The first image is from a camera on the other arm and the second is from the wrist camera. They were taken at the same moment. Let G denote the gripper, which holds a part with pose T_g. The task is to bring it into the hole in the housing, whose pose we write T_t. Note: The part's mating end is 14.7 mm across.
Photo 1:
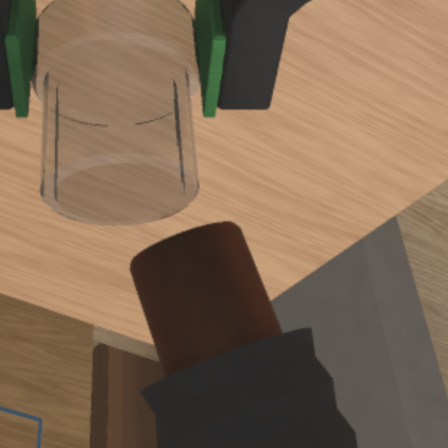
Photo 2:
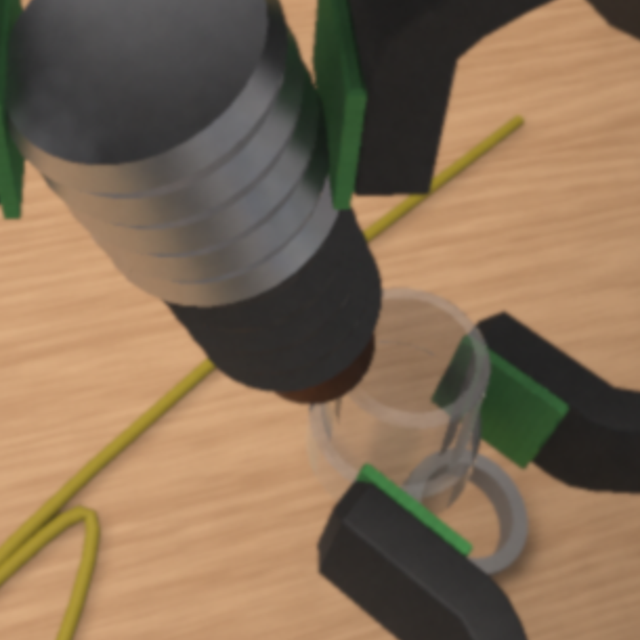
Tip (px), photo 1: (183, 244)
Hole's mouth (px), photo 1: (119, 194)
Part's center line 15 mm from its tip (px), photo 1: (228, 367)
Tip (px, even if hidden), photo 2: (314, 345)
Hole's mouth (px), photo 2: (409, 353)
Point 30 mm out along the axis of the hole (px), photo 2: (444, 200)
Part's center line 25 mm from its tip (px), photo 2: (258, 254)
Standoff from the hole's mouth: 3.0 mm
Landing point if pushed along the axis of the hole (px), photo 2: (312, 358)
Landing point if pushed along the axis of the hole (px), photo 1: (181, 222)
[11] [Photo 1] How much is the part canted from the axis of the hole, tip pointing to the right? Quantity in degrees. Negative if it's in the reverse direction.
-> -16.3
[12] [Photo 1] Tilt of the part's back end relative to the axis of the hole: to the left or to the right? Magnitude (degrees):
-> 16.3° right
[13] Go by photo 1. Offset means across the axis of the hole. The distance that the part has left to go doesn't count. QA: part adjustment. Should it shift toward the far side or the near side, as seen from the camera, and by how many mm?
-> Near side, 8.8 mm
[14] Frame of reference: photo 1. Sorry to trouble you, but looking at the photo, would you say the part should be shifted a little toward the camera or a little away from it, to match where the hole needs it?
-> toward
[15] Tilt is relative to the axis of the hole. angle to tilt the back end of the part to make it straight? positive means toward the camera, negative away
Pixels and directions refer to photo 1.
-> +9.4°
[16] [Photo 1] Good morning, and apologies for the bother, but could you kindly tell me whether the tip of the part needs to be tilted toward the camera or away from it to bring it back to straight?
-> Away
